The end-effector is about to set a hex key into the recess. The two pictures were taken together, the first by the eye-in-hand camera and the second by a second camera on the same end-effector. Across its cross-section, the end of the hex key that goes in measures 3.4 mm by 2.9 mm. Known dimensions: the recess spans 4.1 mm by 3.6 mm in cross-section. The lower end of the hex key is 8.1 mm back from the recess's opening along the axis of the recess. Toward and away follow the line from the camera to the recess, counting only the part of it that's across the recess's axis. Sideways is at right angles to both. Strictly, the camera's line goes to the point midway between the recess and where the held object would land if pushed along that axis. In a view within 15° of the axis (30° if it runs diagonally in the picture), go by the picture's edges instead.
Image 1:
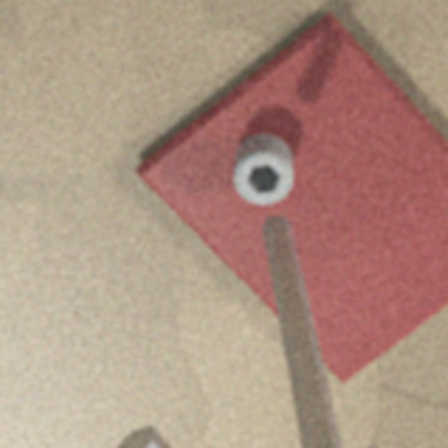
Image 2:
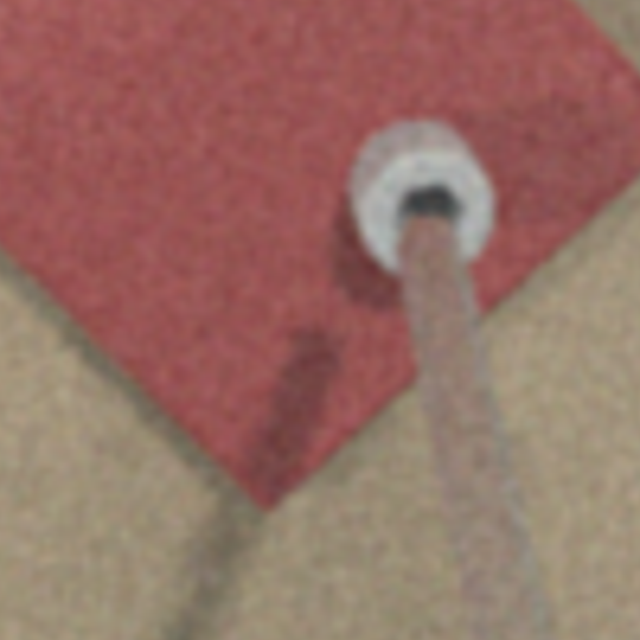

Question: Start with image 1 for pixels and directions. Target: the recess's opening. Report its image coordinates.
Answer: (263, 179)

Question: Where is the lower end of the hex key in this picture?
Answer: (276, 226)

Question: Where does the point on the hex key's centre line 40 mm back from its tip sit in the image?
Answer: (317, 425)

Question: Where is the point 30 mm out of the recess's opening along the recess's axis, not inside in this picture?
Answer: (266, 318)

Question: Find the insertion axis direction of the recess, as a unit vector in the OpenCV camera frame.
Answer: [-0.05, -0.27, 0.96]

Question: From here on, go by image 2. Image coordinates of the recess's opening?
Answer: (429, 216)

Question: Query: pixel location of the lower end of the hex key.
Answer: (427, 243)

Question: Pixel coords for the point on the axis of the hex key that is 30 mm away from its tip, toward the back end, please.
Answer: (494, 560)

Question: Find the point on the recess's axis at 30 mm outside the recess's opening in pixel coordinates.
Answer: (541, 464)

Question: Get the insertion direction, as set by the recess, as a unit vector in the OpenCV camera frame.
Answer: [-0.19, -0.14, 0.97]

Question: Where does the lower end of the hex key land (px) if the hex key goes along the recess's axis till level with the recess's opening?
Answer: (402, 186)

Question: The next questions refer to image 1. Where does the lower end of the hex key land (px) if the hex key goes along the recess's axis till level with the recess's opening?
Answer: (275, 192)

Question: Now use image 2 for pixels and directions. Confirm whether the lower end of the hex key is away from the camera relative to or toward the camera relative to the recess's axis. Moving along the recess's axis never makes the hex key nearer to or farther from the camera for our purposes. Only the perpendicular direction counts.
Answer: toward

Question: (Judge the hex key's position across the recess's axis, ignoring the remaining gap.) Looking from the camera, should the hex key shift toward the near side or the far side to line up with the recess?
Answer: Far side

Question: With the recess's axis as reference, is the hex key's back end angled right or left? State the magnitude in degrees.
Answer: left, 5.2°

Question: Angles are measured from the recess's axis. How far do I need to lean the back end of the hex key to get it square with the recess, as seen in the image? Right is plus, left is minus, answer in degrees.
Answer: 5.2°

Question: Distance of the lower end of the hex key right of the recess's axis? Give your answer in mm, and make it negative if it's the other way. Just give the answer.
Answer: -1
